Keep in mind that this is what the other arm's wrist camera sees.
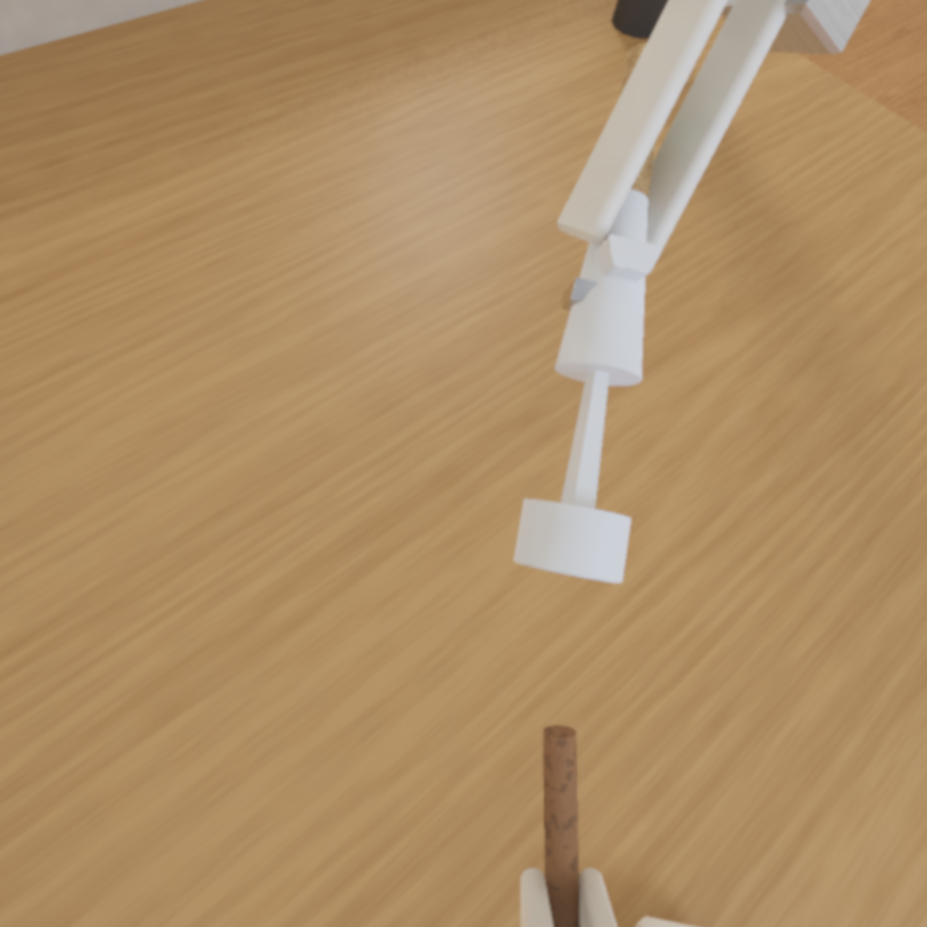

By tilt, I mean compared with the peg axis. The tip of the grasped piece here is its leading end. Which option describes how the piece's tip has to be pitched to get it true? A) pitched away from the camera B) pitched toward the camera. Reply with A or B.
A

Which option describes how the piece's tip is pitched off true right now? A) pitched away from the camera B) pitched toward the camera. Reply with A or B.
B

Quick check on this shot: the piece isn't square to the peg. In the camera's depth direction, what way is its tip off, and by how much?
Toward the camera, 8°

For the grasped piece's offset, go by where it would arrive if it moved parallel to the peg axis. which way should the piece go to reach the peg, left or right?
left

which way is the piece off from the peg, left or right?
right

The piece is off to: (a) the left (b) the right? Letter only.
b

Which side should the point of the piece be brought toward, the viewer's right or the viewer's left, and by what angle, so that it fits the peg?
The viewer's right, 10°

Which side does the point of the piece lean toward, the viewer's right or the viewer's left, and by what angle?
The viewer's left, 10°

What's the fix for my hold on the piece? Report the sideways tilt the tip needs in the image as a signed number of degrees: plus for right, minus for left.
10°

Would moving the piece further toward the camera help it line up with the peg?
No
